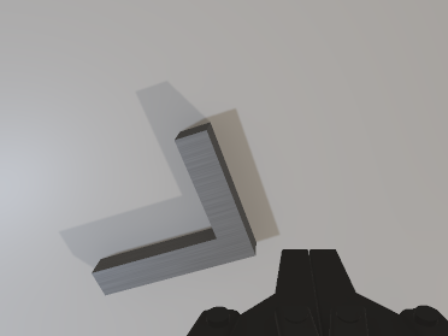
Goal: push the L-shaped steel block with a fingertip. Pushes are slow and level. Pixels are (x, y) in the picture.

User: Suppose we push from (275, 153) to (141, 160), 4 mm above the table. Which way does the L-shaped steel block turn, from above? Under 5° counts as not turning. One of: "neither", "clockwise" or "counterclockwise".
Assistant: counterclockwise
